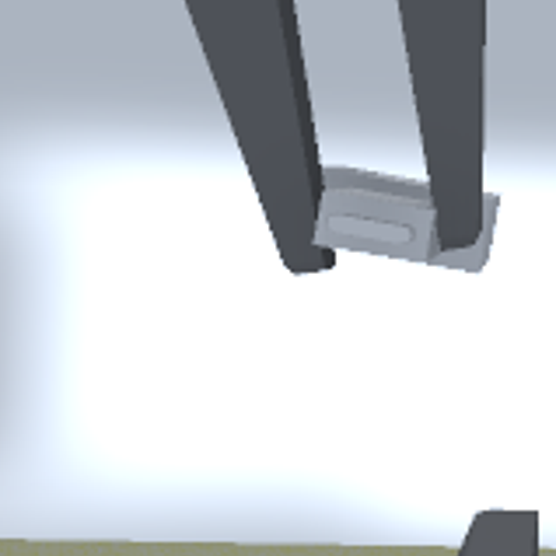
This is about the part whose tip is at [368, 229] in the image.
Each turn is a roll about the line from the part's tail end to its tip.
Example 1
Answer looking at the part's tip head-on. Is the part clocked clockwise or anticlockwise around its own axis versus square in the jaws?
clockwise
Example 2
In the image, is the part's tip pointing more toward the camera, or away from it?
toward
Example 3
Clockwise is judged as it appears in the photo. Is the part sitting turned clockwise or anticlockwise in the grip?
clockwise
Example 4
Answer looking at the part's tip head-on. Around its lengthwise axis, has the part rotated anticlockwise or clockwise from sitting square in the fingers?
clockwise
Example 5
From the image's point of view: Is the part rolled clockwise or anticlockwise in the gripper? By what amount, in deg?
clockwise, 20°
